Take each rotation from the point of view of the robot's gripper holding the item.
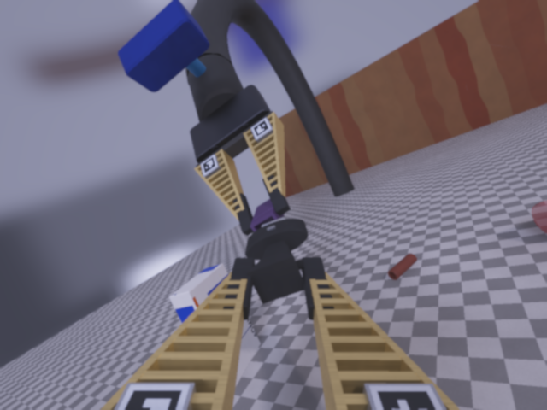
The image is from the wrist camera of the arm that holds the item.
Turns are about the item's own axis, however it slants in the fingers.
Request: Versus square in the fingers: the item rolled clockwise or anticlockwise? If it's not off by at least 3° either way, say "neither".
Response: anticlockwise
